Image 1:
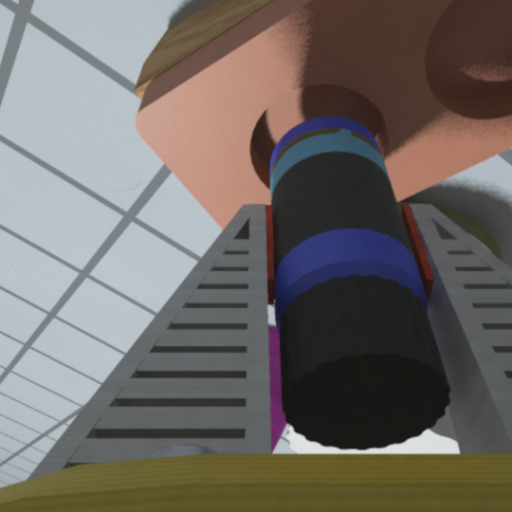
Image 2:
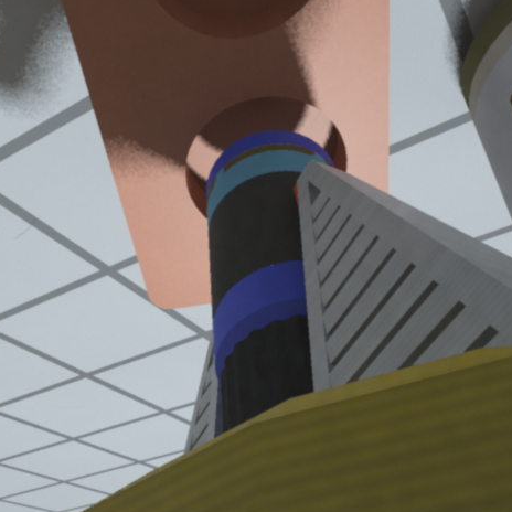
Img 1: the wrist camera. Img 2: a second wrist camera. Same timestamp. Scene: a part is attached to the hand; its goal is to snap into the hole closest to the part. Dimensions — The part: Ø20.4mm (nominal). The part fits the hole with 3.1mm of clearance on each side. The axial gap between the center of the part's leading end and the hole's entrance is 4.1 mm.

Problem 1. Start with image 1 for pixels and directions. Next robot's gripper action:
It's lined up and straight, so guide it straight in.
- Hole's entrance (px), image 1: [318, 149]
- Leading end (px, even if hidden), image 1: [324, 160]
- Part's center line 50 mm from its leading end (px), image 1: [361, 382]
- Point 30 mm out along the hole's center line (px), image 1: [336, 251]
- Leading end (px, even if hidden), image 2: [269, 182]
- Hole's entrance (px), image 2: [265, 172]
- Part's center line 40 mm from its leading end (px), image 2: [304, 368]
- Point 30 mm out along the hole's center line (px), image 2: [288, 290]
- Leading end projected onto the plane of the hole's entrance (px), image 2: [267, 169]
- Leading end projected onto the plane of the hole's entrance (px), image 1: [322, 148]
